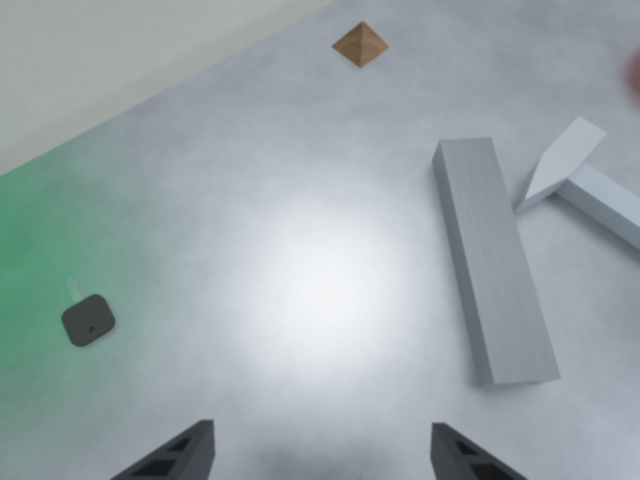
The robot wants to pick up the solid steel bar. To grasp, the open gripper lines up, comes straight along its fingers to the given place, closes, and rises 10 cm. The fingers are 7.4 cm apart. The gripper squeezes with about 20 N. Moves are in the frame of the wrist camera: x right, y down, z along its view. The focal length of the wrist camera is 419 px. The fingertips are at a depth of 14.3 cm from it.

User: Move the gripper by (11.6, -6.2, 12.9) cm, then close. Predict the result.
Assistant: It's held firmly, and lifts cleanly.

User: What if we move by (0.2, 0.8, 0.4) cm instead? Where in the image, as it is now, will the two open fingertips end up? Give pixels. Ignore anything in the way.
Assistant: (224, 455) and (434, 458)

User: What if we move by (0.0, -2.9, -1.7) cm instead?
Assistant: (200, 367) and (445, 370)

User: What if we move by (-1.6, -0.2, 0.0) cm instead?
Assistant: (167, 430) and (383, 433)

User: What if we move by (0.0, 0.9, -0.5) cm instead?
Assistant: (210, 470) and (435, 473)
